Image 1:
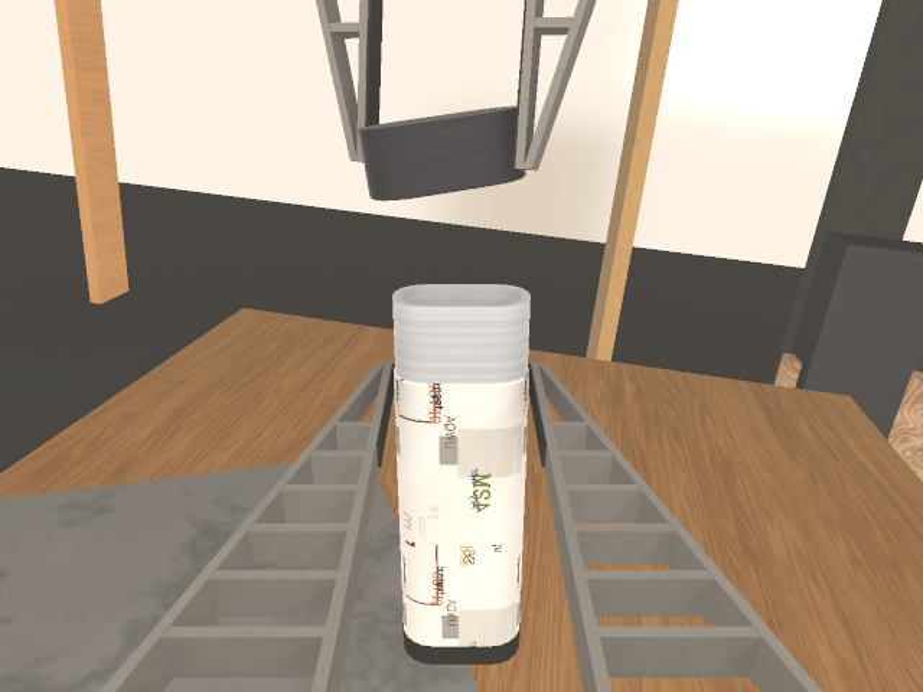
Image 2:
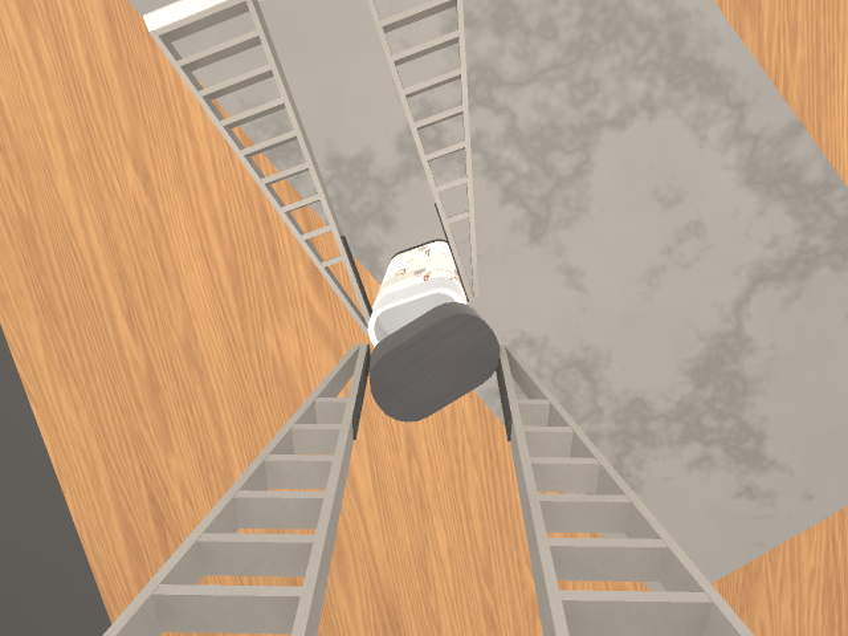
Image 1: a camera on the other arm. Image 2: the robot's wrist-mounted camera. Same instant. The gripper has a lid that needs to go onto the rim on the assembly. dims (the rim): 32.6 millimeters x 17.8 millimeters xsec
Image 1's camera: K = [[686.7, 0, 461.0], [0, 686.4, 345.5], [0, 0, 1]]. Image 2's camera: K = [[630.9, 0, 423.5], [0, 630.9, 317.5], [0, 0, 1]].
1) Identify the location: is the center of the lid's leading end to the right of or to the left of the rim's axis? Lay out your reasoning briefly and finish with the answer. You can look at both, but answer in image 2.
Leading end at (428, 352), rim at (417, 323)
Gap along the axis ≈ 25.1 mm
Pushed straight on, it lands at (429, 328)
Its miss has a component of 11.9 px right
Scale that way ≈ 3.11 px/mm
Offset = 11.9 / 3.11 = 3.8 mm
So: right
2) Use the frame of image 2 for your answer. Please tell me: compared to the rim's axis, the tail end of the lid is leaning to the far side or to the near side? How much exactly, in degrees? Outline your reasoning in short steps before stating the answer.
Leading end at (428, 352)
10 mm back along its center line: (433, 363)
If it were straight, that would be at (428, 364)
The difference has a component of 1.4 px to the near side
At about 3.53 px/mm, that's 1.4 / 3.53 = 0.4 mm
Its tail end leans asin(0.4 / 10) = 2° that way, so its leading end points to the far side
So: 2° to the near side
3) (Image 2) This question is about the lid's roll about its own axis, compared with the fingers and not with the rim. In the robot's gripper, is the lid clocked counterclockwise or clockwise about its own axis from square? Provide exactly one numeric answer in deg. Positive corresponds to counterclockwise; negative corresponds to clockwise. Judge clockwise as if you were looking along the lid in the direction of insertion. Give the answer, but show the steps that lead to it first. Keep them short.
Across its leading end, its midline runs from (375, 385) to (482, 319)
Square in the fingers, that would run from (365, 354) to (490, 351)
So it's rolled about 31° counterclockwise
So: +31
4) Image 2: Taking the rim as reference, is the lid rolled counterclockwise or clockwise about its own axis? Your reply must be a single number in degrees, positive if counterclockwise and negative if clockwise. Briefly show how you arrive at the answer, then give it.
Across its leading end, its midline runs from (375, 385) to (482, 319)
Matched to the rim, that would run from (369, 374) to (487, 330)
So it's rolled about 11° counterclockwise
So: +11
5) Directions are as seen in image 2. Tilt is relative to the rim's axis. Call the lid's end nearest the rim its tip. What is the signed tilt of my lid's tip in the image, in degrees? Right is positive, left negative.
-7°
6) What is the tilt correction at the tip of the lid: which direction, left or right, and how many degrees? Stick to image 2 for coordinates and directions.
Right, 7°
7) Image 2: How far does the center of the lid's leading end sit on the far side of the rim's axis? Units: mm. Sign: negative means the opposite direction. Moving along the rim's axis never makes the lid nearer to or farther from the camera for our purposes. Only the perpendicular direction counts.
+1.2
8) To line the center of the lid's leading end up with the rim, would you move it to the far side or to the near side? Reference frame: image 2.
near side
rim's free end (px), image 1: (461, 294)
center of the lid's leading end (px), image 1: (448, 185)
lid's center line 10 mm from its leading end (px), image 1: (442, 140)
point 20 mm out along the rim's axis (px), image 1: (461, 210)
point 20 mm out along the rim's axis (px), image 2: (416, 342)
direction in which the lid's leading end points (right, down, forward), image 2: [-0.11, -0.23, 0.97]
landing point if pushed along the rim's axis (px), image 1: (448, 291)
